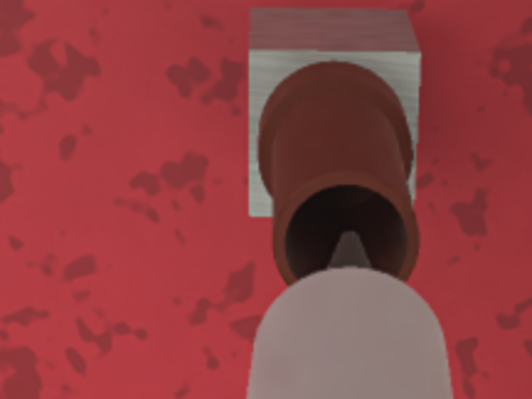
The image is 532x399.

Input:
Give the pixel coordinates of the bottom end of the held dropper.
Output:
(349, 240)
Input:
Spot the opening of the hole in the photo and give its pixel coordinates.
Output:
(346, 244)
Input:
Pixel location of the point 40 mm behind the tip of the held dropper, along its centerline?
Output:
(349, 371)
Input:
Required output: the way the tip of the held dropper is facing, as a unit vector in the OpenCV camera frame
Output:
[0.00, -0.46, 0.89]
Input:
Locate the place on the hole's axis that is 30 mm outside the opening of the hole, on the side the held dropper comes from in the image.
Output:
(357, 339)
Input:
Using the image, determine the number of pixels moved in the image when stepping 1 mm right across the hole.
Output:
8.2
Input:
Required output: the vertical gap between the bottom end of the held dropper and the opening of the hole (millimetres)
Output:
8.0 mm
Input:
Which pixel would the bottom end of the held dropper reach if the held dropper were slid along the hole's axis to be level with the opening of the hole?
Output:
(346, 217)
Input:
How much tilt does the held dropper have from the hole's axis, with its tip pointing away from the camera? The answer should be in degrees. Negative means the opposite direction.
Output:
2
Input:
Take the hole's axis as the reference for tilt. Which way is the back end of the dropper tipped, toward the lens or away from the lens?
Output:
Toward the lens
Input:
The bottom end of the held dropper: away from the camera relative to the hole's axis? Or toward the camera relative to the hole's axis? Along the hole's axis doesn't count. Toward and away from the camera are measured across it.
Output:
toward
